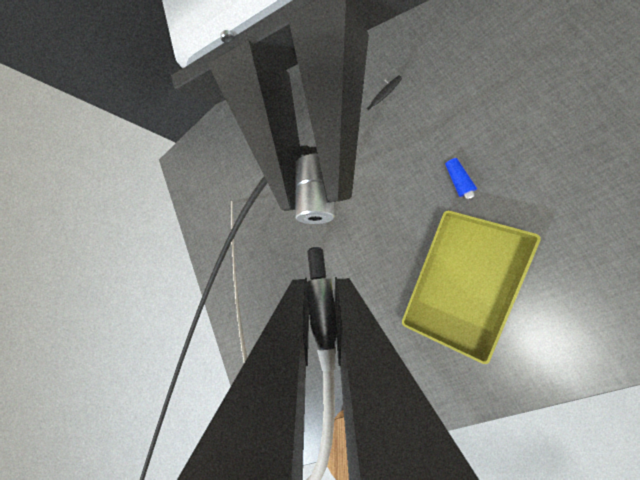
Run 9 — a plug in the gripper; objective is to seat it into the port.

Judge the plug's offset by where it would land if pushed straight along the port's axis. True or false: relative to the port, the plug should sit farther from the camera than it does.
True

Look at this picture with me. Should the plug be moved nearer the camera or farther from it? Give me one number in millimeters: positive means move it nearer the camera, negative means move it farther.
-9 mm

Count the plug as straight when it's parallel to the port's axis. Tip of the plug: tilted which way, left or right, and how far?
5° to the left
